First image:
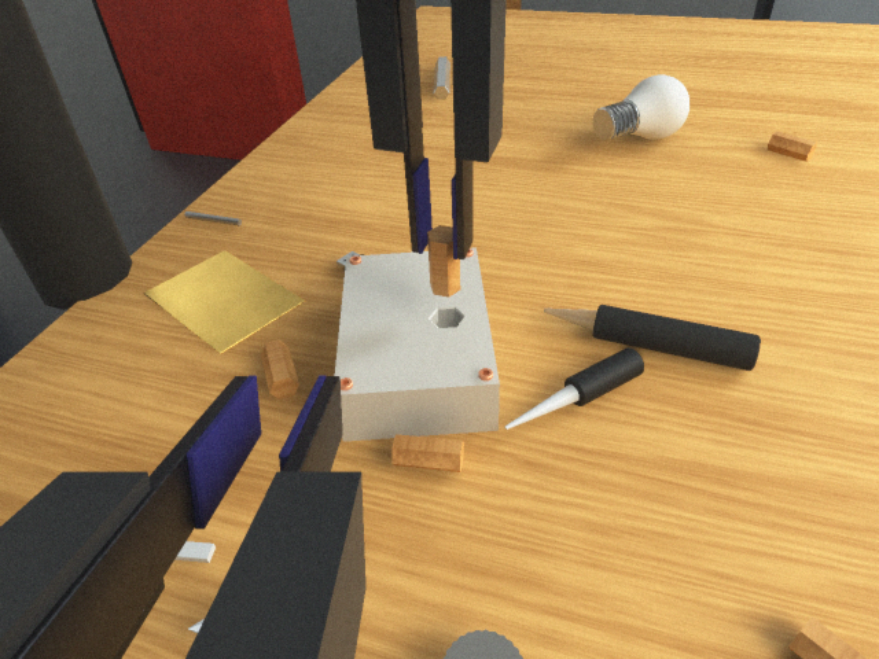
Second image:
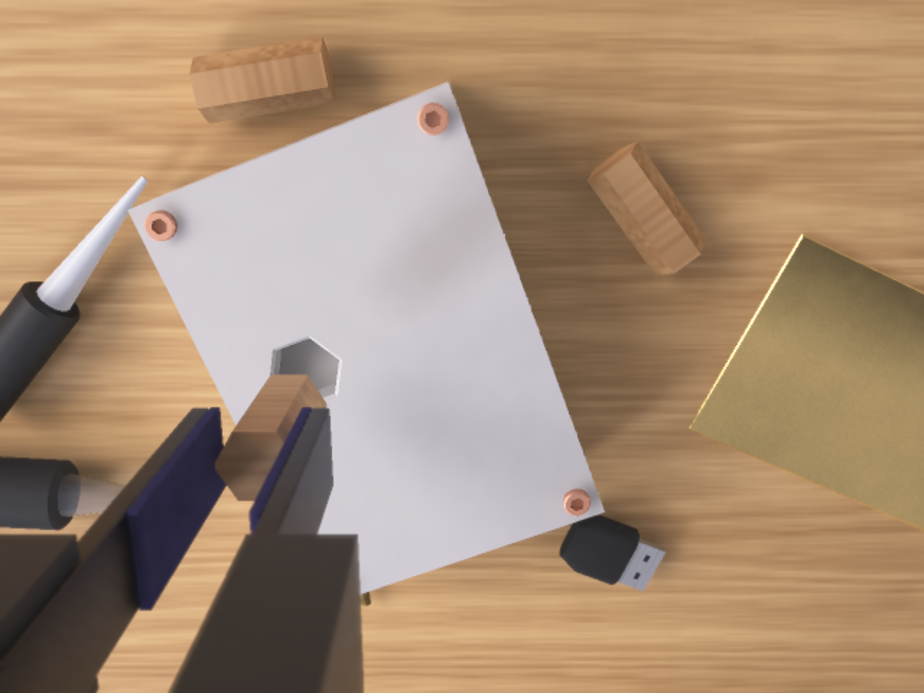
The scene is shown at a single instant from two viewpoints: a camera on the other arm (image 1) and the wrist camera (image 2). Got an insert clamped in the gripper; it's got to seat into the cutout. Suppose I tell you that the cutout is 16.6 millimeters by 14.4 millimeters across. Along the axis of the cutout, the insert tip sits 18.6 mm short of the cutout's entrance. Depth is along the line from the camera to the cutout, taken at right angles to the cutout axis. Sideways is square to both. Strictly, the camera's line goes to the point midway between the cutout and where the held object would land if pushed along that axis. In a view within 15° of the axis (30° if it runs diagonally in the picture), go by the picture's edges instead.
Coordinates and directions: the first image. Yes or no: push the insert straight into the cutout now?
No. Turn the insert 21° counterclockwise, as seen from its tail end. Then guide it straight in.
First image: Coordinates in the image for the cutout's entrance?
[446, 317]
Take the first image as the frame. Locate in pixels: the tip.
[445, 287]
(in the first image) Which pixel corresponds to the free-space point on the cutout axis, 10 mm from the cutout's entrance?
[446, 301]
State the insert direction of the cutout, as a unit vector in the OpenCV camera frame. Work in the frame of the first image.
[0.04, 0.75, 0.66]
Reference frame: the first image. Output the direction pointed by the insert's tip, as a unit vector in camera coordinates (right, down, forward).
[0.04, 0.73, 0.68]
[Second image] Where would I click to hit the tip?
[291, 404]
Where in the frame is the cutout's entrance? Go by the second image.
[305, 373]
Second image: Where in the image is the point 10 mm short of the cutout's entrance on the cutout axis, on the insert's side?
[297, 389]
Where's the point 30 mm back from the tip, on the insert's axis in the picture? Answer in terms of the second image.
[257, 465]
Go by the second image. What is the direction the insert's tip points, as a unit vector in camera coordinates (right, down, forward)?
[0.00, -0.29, 0.96]
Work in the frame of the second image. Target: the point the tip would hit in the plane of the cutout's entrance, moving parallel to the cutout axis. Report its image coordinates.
[305, 373]
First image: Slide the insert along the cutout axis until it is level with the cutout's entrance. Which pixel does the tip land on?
[446, 317]
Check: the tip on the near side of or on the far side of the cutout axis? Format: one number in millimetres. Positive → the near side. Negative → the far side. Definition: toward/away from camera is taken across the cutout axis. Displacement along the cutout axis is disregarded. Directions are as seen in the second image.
0.0
